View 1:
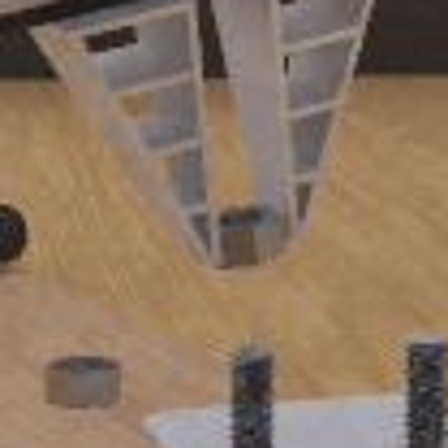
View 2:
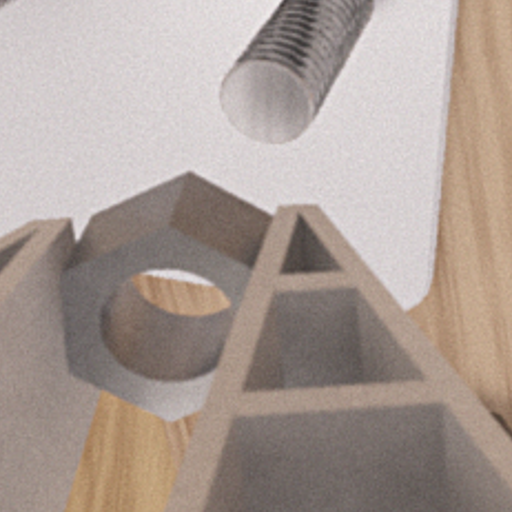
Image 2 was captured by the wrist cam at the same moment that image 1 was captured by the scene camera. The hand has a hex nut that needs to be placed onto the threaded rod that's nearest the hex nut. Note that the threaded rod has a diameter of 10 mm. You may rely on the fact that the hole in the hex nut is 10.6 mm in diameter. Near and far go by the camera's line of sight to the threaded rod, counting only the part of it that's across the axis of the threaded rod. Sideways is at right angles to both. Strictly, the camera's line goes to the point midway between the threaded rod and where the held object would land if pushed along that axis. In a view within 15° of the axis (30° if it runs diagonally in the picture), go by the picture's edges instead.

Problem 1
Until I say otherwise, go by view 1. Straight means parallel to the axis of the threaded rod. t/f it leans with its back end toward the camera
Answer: true
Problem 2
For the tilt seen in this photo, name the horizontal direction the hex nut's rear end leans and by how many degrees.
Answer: Left, 9.3°
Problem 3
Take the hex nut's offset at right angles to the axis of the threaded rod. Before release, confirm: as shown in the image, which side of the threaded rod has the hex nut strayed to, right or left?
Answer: Left
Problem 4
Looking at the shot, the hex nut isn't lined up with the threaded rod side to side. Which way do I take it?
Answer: Right
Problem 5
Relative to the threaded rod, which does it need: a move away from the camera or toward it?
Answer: toward
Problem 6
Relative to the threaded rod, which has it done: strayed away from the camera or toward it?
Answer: away
